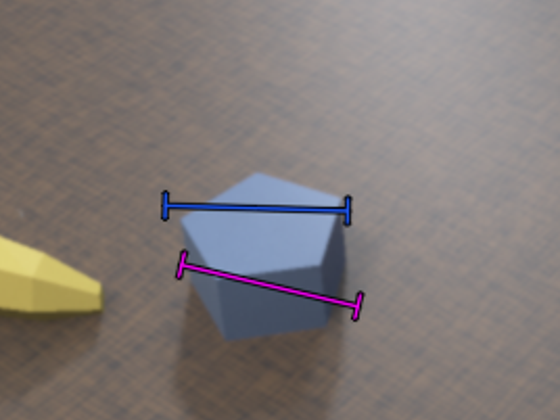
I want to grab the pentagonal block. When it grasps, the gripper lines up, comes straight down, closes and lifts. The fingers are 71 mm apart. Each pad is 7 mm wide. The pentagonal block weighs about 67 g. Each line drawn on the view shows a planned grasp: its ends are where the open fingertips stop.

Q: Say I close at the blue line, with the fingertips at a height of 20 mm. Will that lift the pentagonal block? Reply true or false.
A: false
